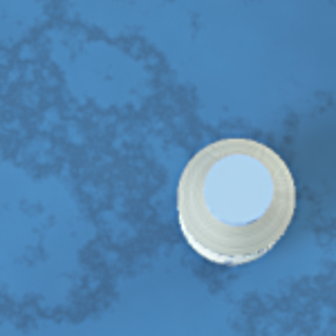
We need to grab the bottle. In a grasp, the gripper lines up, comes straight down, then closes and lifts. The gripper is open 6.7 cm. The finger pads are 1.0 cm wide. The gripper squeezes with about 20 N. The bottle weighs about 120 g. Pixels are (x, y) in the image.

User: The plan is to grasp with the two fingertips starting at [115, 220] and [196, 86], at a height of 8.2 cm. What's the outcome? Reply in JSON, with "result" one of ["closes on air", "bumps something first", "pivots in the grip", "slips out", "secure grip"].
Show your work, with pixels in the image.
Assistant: Way in: clear.
Between the pads: nothing. They close 1.4 cm to the side of it.
Answer: {"result": "closes on air"}
